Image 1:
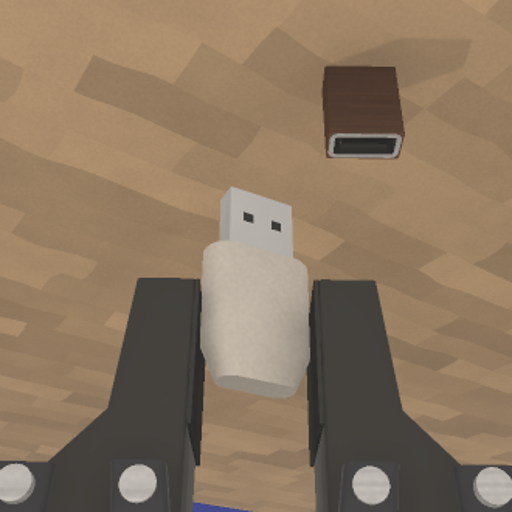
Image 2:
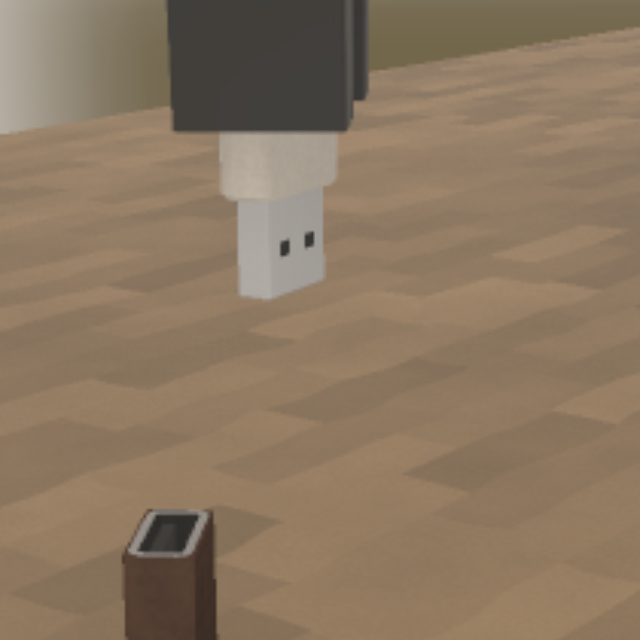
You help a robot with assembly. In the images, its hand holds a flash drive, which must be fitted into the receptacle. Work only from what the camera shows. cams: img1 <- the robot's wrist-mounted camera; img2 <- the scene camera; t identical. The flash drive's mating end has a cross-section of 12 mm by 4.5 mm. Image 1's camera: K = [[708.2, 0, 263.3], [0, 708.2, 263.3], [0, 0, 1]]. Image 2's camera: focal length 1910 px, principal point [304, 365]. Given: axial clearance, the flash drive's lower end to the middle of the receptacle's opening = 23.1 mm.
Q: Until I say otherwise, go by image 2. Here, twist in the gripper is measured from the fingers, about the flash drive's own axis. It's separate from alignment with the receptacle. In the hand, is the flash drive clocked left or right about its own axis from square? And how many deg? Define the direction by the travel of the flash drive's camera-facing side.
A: 27° left
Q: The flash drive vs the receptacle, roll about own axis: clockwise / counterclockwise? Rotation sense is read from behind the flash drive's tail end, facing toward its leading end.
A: Clockwise
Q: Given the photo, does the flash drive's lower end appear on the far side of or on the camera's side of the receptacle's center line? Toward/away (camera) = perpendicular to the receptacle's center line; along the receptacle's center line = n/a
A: Far side
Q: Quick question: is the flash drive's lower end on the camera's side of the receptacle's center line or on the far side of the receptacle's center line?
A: Far side
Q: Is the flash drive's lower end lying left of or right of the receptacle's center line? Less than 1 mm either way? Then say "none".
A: Right
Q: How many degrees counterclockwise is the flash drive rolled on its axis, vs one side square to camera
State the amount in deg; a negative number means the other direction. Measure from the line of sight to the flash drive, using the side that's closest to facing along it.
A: -34
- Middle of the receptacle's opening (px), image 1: [364, 145]
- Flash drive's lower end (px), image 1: [256, 202]
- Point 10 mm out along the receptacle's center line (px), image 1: [368, 183]
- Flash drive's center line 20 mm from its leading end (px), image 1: [256, 301]
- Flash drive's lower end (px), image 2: [282, 288]
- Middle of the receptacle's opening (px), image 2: [169, 532]
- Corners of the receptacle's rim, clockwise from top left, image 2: [156, 513], [200, 514], [182, 553], [136, 552]
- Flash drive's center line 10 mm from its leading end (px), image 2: [280, 206]
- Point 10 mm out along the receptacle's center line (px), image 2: [166, 448]
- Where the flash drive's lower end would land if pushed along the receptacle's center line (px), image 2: [285, 471]
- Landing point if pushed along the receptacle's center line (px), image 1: [257, 107]
